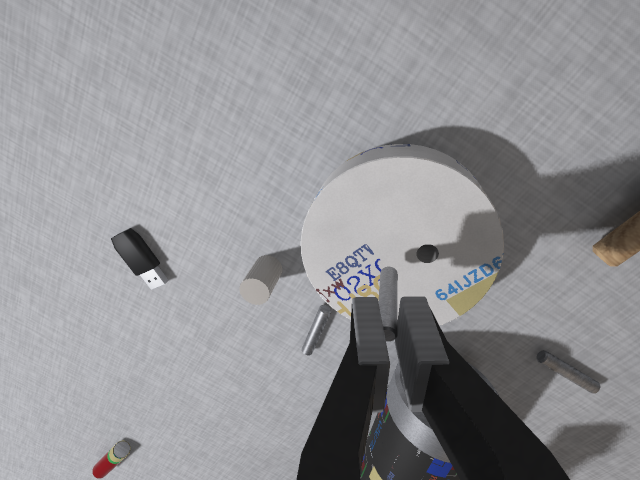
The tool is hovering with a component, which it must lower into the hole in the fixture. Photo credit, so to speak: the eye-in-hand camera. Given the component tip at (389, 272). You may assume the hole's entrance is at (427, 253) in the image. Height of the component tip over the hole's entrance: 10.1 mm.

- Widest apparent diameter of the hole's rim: 22 px
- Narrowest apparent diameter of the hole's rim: 19 px
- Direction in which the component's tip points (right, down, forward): [0.18, -0.52, 0.84]
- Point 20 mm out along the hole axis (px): (431, 278)
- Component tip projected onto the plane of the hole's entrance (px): (389, 260)

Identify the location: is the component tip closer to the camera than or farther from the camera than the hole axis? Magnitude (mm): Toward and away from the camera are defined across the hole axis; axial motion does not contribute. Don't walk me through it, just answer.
Farther, 2.4 mm

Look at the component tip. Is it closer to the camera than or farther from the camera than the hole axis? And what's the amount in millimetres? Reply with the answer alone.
Farther, 2.4 mm

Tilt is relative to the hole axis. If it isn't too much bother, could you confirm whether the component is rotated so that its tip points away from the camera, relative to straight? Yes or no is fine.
No

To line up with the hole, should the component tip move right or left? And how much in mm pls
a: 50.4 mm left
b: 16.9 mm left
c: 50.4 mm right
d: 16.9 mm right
d

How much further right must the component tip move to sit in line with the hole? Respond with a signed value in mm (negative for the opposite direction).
16.9

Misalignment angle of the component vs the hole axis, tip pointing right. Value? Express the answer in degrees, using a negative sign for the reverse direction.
1
